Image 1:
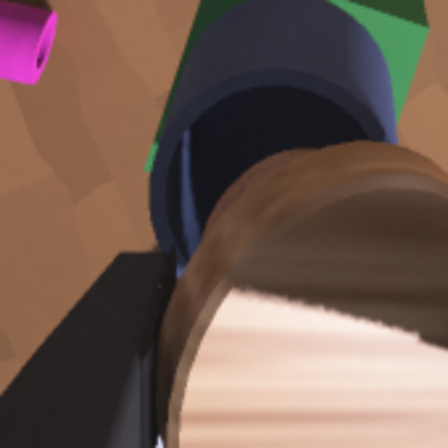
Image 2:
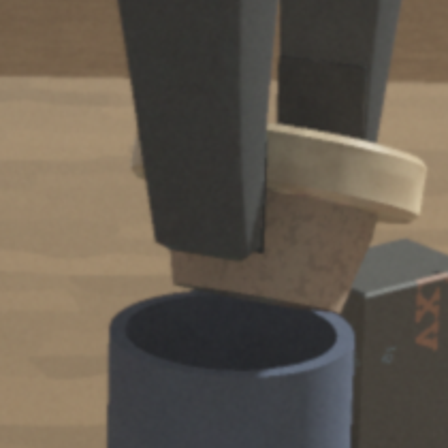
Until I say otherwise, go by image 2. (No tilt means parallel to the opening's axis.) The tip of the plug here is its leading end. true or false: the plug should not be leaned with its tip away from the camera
false
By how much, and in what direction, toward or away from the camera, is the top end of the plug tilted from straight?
22° away from the camera
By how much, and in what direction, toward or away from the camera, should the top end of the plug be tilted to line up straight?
22° toward the camera
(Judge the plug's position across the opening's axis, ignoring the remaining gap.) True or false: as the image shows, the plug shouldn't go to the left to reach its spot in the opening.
False
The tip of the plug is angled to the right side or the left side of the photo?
It is angled to the left side.
